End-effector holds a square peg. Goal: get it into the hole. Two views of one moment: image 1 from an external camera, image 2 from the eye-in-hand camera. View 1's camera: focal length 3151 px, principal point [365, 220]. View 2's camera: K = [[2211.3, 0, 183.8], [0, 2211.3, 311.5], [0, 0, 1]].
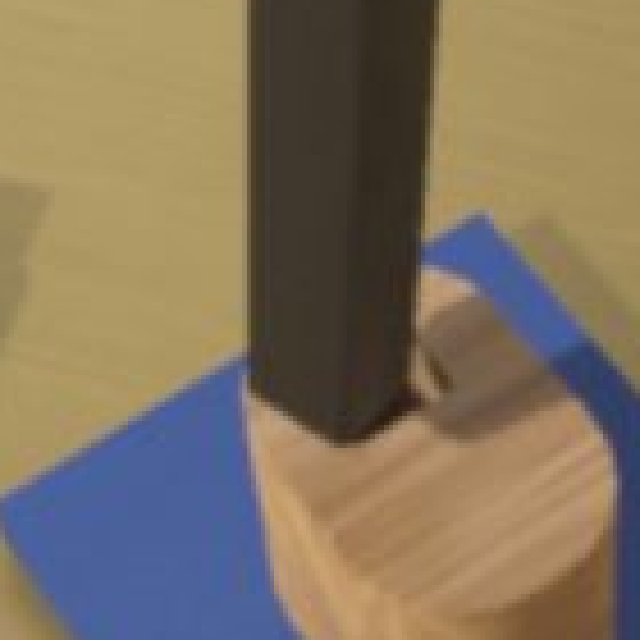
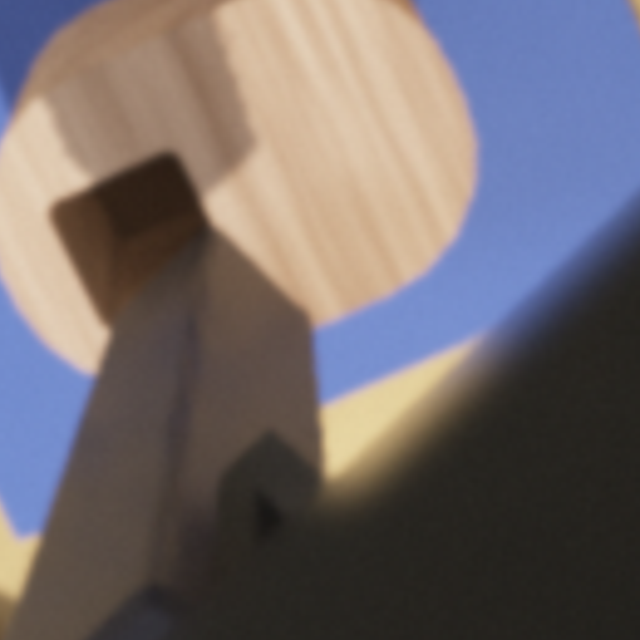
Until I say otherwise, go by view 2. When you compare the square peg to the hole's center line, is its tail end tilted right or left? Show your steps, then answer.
Tip at [212, 322]
50 mm back along its center line: [188, 522]
If it were straight, that would be at [216, 611]
The difference has a component of 32.3 px left
At about 19.89 px/mm, that's 32.3 / 19.89 = 1.6 mm
Its tail end leans asin(1.6 / 50) = 2° that way, so its tip points right
Final answer: Left
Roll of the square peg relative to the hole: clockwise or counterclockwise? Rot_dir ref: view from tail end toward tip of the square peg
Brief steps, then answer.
Across its tip, its midline runs from [165, 277] to [259, 367]
Matched to the hole, that would run from [184, 263] to [240, 380]
So it's rolled about 20° counterclockwise
Final answer: Counterclockwise
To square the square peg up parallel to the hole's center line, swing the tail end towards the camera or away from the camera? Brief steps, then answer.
If it were straight, the square peg would be seen about 17° from end-on
It's seen about 12° from end-on
Its tail end leans 17 - 12 = 5° towards the camera, so its tip points away from the camera
Final answer: Away
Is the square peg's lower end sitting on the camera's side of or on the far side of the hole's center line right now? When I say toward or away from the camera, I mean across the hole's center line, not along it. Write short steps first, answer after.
View 2: tip at [212, 322], hole at [140, 241]
View 1: tip at [329, 383], hole at [368, 375]
Let g be the gap along the axis, d the offset away from view 2's camera, and s the offset to the right in view 2
s ≈ 5.7 mm
In view 2 it looks 5.2 mm out along the axis: 0.26 g + 0.96 d - 0.06 s = 5.2
In view 1 it looks -0.3 mm out along the axis: 0.53 g - 0.01 d - 0.85 s = -0.3
Solving: g = 8.6 mm, d = 3.4 mm
Final answer: Far side
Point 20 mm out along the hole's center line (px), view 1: [354, 250]
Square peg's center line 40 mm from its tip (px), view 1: [340, 88]
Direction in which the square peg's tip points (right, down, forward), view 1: [-0.03, 0.60, 0.80]
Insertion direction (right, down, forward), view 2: [0.01, -0.29, 0.96]
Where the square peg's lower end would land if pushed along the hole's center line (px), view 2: [212, 289]
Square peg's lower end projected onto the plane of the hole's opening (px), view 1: [336, 434]
